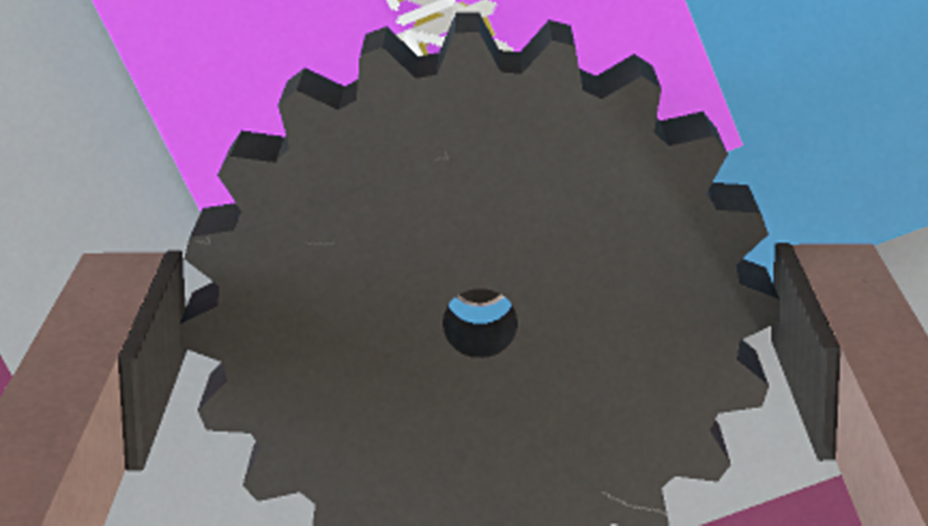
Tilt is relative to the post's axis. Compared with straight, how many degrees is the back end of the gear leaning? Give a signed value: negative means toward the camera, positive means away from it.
-4°
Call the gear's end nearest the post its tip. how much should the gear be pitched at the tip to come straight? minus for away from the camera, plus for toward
+4°
